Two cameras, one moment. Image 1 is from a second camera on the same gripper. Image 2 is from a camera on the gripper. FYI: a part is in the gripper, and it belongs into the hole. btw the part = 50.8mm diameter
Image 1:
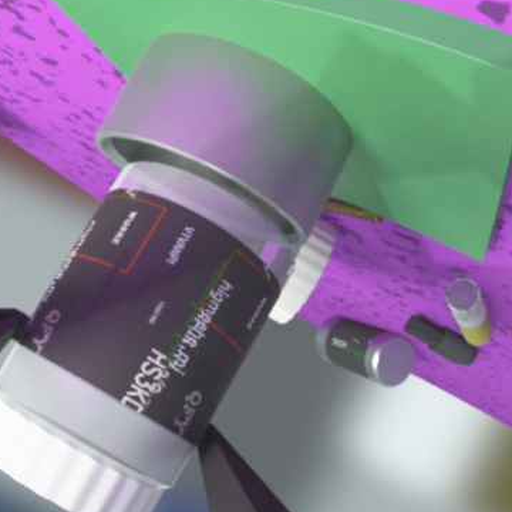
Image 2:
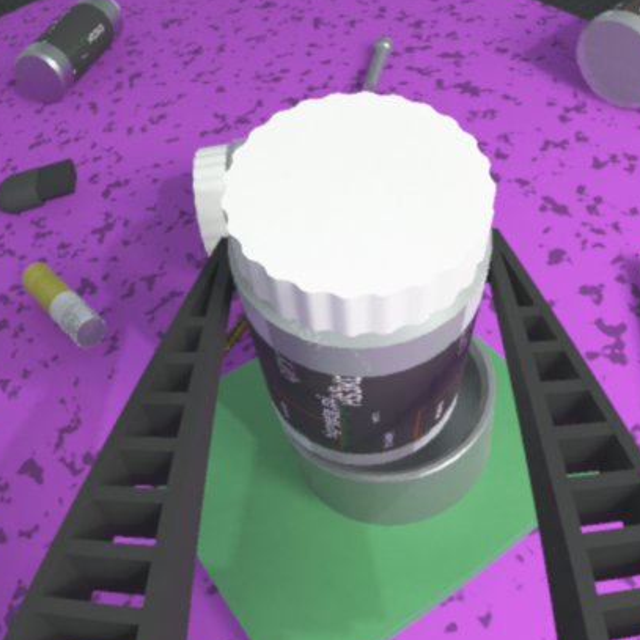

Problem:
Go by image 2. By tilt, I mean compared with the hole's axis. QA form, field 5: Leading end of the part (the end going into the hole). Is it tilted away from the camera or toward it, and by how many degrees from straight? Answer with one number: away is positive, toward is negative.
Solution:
10°
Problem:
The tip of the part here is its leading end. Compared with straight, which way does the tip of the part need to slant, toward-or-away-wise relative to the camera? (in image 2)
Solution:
Toward the camera
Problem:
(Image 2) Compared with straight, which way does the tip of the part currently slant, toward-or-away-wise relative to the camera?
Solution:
Away from the camera
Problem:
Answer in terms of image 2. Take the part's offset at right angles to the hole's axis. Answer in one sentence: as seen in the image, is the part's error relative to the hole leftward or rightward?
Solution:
Its error is leftward.
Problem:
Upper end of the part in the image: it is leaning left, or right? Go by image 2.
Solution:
right
